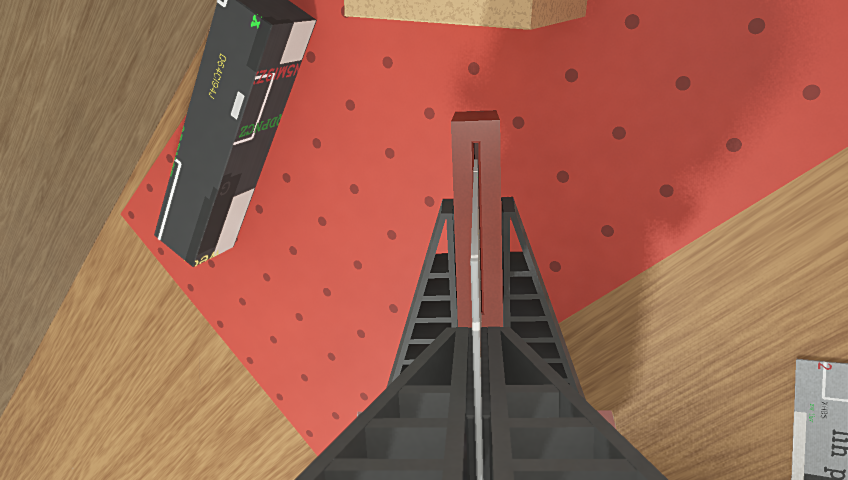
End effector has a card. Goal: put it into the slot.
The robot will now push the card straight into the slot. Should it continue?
Yes. It's lined up and straight, so guide it straight in.
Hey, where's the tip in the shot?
[478, 260]
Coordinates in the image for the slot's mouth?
[478, 231]
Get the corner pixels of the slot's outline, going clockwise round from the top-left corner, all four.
[473, 146], [478, 146], [482, 310], [477, 310]
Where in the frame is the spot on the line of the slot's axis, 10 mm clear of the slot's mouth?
[478, 240]
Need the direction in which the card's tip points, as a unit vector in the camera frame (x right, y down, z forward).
[0.06, -0.27, 0.96]
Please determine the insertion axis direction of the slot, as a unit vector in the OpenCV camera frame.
[0.06, -0.27, 0.96]
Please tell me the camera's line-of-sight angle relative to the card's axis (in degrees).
18
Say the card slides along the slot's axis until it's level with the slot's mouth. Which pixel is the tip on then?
[478, 231]
